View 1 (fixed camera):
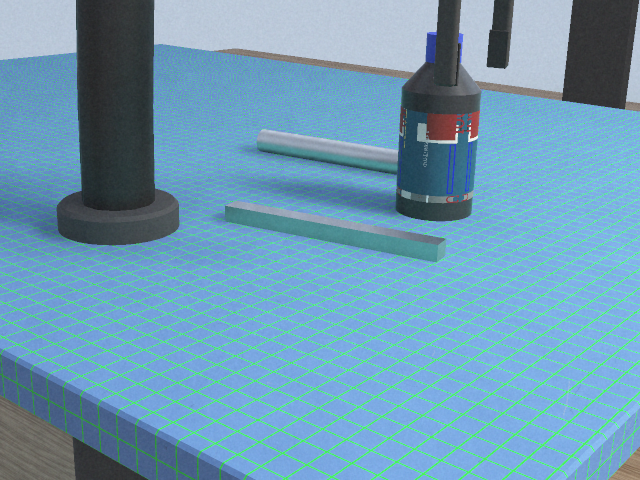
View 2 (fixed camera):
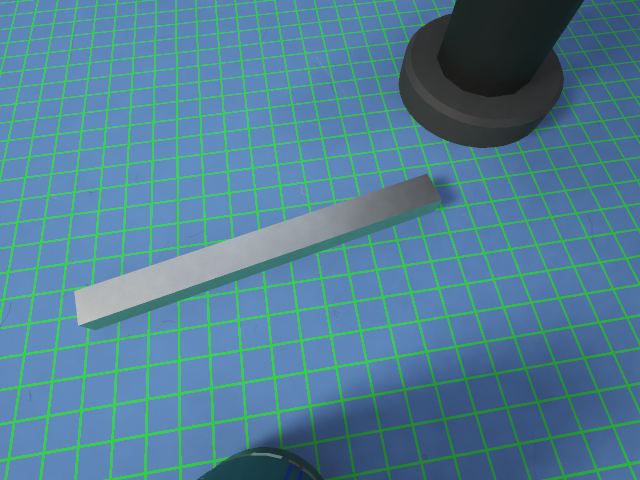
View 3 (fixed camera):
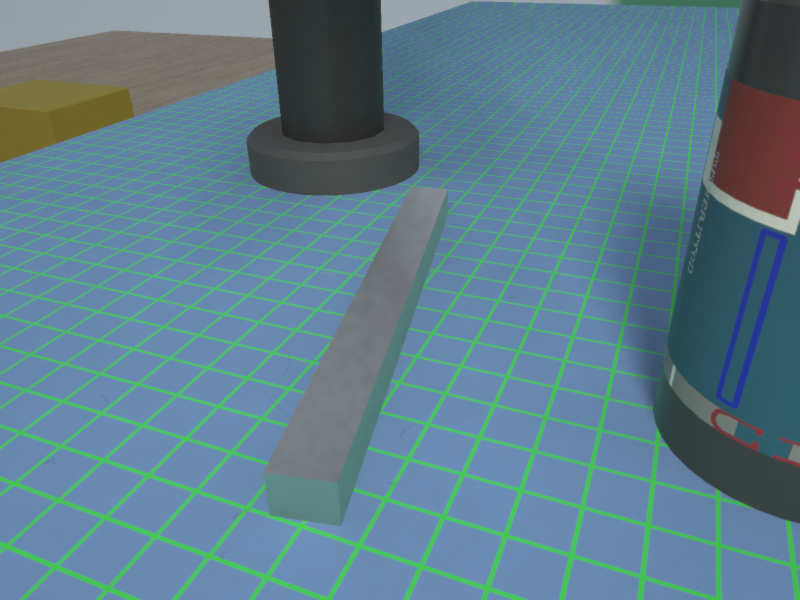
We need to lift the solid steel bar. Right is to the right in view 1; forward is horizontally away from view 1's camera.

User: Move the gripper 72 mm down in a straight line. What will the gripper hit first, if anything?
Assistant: Nothing
